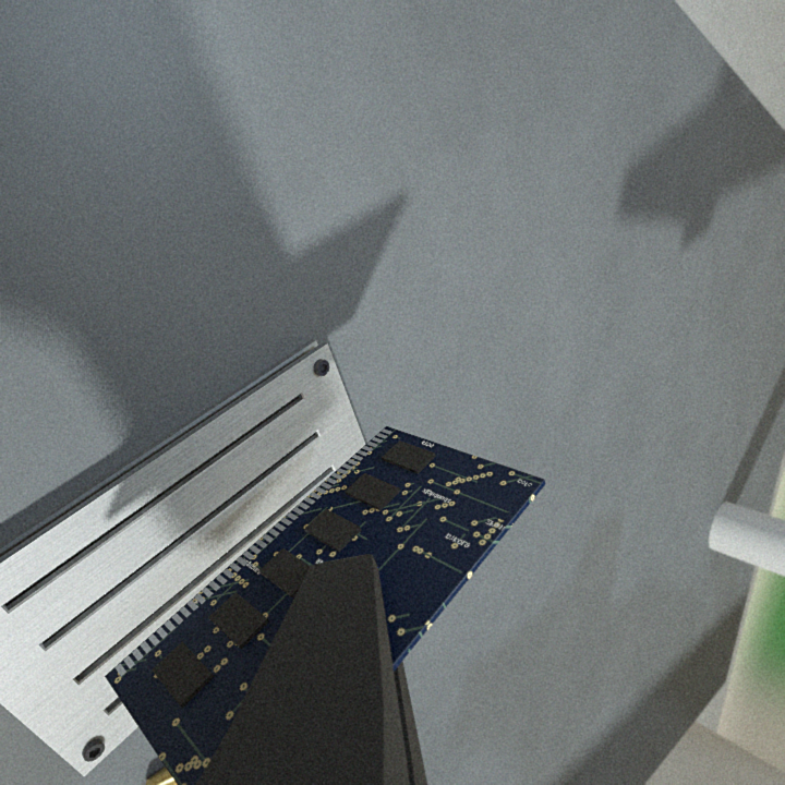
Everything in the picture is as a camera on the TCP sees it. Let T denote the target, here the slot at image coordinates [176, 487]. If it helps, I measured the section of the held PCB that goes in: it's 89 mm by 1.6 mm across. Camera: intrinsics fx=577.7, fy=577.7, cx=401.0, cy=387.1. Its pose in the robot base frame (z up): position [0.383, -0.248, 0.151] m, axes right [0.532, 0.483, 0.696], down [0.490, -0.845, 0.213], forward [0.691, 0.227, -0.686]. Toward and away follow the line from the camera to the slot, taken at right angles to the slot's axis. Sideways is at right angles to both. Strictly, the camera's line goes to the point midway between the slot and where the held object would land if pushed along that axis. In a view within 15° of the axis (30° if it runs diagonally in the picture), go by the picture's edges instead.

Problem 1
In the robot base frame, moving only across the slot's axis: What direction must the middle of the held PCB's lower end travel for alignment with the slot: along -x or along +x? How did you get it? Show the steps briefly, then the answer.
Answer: Move down in the image ≈ 4.5 mm, along [-0.16, -0.99, 0.00]
Move farther from the camera ≈ -11.3 mm, along [0.99, -0.16, 0.00]
x: 4.5 × -0.16 + -11.3 × 0.99 = -11.9 mm
Answer: -x

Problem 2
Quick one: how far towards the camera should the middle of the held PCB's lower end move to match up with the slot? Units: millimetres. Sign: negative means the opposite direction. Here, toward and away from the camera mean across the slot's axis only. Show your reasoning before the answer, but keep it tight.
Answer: Leading end at [268, 532], slot at [176, 487]
Gap along the axis ≈ 28.2 mm
Pushed straight in, it lands at [215, 494]
Its miss has a component of 34.7 px farther from the camera
Scale that way ≈ 3.05 px/mm
Offset = 34.7 / 3.05 = 11.4 mm
Answer: 11.4

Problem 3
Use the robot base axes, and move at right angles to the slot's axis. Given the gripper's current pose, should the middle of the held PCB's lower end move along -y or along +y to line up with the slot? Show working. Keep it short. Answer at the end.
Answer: Move down in the image ≈ 4.5 mm, along [-0.16, -0.99, 0.00]
Move farther from the camera ≈ -11.3 mm, along [0.99, -0.16, 0.00]
y: 4.5 × -0.99 + -11.3 × -0.16 = -2.6 mm
Answer: -y

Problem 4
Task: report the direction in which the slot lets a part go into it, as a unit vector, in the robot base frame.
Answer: [0.00, 0.00, -1.00]

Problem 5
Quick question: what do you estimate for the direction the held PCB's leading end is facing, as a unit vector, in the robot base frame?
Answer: [0.01, -0.03, -1.00]

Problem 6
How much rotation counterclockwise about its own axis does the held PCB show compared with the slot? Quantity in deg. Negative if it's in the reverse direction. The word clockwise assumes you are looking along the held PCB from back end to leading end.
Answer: 1

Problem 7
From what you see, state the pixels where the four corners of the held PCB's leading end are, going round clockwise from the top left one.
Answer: [113, 667], [380, 430], [382, 434], [117, 671]

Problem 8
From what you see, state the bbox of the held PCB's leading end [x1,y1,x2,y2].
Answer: [113, 430, 382, 671]

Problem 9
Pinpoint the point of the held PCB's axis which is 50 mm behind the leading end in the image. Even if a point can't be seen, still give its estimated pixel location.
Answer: [412, 626]

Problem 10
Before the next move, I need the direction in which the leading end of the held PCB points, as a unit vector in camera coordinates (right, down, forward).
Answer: [-0.71, -0.19, 0.68]
